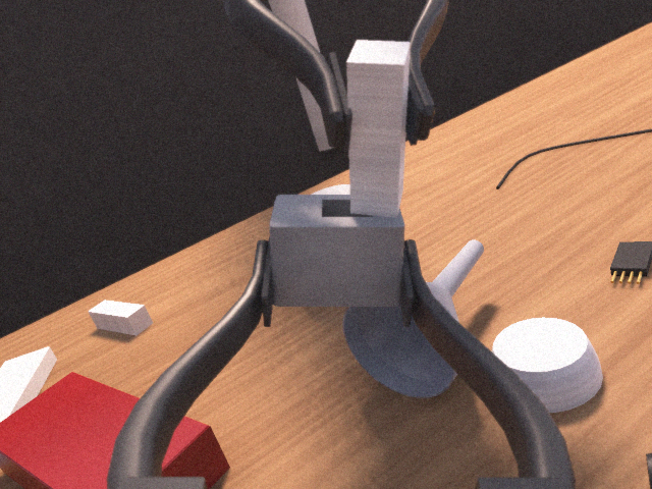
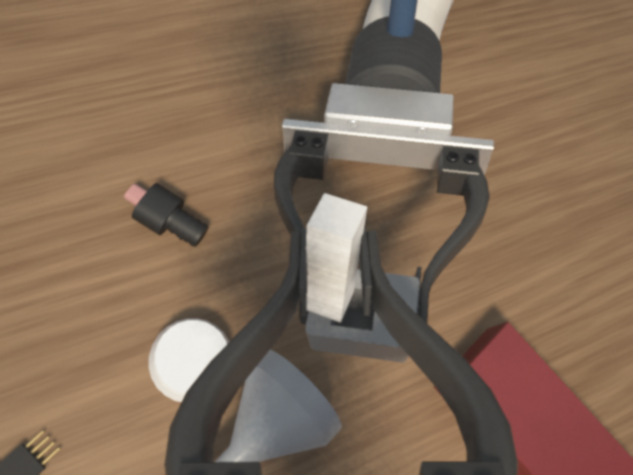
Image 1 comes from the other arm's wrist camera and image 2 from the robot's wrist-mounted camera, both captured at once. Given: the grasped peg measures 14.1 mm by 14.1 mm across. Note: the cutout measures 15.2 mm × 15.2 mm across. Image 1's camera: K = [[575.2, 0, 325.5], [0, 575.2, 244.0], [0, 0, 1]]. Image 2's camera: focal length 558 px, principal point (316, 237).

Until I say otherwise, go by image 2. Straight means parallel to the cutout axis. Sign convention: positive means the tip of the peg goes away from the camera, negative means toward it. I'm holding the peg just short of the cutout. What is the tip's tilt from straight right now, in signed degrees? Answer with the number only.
-15.4

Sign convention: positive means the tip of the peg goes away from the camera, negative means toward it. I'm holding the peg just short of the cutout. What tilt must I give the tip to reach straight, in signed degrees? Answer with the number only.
15.4

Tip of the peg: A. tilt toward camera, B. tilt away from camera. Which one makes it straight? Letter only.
B

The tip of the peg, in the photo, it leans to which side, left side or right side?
left

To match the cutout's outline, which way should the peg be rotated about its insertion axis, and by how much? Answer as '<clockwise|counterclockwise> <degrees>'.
counterclockwise 12.7

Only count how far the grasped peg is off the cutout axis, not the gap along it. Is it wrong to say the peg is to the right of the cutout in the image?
Yes

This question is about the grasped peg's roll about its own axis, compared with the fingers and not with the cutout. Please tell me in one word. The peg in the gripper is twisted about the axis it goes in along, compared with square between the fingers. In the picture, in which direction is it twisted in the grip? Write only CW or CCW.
CW

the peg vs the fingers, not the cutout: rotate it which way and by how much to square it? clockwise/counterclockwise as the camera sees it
counterclockwise, 21.7°

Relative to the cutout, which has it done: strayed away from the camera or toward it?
away
